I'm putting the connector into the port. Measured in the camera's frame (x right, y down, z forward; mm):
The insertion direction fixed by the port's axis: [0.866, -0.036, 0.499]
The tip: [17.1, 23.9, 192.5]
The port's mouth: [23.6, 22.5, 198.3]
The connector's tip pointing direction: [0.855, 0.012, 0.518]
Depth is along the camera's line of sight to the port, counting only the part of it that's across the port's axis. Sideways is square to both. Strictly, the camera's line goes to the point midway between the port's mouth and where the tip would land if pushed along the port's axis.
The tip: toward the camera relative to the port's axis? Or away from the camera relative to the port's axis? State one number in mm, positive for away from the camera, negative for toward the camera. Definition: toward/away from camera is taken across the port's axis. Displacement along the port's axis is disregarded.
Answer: -1.6
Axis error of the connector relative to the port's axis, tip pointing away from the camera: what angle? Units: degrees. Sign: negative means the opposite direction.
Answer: 2
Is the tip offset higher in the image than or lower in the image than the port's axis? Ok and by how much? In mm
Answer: Lower, 1.3 mm
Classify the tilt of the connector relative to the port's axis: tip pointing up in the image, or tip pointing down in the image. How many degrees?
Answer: Down, 3°
